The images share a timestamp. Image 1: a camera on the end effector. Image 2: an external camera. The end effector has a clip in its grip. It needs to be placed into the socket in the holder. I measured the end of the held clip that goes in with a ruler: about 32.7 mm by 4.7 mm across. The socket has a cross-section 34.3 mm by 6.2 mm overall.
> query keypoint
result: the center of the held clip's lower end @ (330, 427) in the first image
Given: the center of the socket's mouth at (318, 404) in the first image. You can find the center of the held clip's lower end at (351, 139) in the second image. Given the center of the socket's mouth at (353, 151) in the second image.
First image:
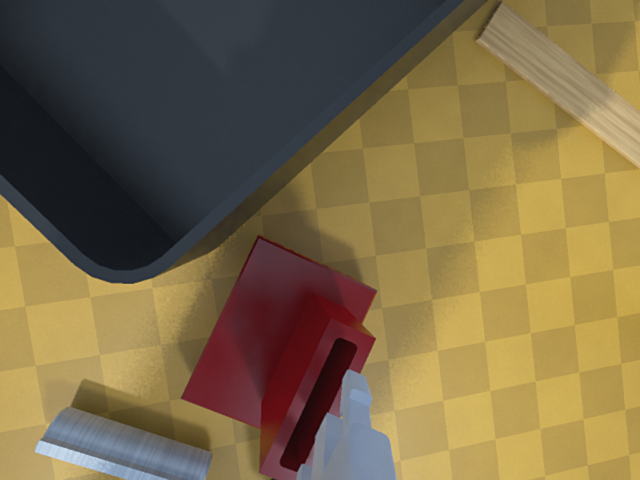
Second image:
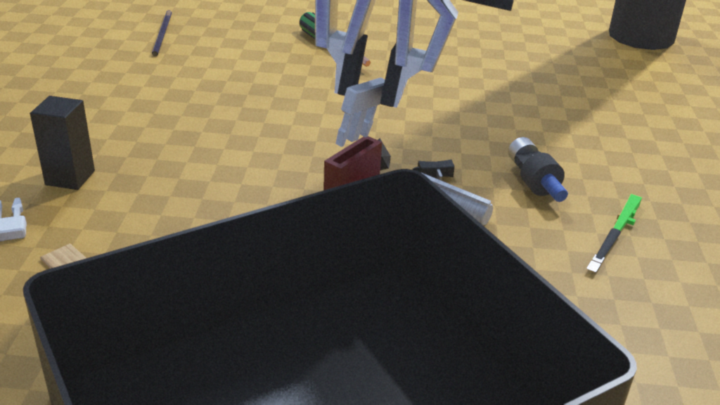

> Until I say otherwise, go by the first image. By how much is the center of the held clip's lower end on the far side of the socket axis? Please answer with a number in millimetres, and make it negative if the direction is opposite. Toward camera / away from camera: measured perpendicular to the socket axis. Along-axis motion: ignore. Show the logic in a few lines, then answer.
The first image: leading end at (330, 427), socket at (318, 404)
The second image: leading end at (351, 139), socket at (353, 151)
Let g be the gap along the axis, d the offset away from the first image's camera, and s the offset to the right in the first image
s ≈ 1.1 mm
In the first image it looks 5.3 mm out along the axis: 0.46 g + 0.89 d - 0.01 s = 5.3
In the second image it looks 6.7 mm out along the axis: 0.86 g + 0.52 d - 0.05 s = 6.7
Solving: g = 6.2 mm, d = 2.8 mm
So: +2.8
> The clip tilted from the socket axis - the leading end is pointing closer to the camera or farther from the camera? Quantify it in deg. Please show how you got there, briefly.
Leading end at (330, 427)
10 mm back along its center line: (329, 459)
If it were straight, that would be at (339, 453)
The difference has a component of 2.9 px farther from the camera
At about 4.73 px/mm, that's 2.9 / 4.73 = 0.6 mm
Its rear end leans asin(0.6 / 10) = 3° that way, so its leading end points closer to the camera
So: Closer, 3°
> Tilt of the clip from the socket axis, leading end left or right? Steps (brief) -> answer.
Leading end at (330, 427)
10 mm back along its center line: (329, 459)
If it were straight, that would be at (339, 453)
The difference has a component of 11.7 px left
At about 5.01 px/mm, that's 11.7 / 5.01 = 2.3 mm
Its rear end leans asin(2.3 / 10) = 13° that way, so its leading end points right
So: Right
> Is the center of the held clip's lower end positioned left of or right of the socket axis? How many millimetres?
Right, 1.1 mm
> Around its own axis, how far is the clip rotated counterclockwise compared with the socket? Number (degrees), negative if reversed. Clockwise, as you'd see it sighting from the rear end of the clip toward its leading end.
+2
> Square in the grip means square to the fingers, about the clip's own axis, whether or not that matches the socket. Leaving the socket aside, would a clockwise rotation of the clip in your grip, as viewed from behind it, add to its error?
Yes
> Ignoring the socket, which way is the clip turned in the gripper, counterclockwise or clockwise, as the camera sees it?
It's turned clockwise in the gripper.
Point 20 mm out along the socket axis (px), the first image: (333, 454)
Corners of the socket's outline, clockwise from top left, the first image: (337, 335), (359, 345), (300, 473), (277, 465)
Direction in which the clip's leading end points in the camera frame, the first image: [0.06, -0.16, 0.99]
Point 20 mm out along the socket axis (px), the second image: (355, 122)
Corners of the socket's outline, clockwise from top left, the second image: (331, 160), (366, 138), (374, 142), (340, 164)
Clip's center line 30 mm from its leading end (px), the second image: (365, 95)
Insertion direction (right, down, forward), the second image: [-0.05, 0.82, 0.57]
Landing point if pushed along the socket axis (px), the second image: (351, 148)
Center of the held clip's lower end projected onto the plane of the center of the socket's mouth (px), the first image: (326, 413)
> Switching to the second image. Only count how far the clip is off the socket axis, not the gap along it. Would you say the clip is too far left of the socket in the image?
Yes
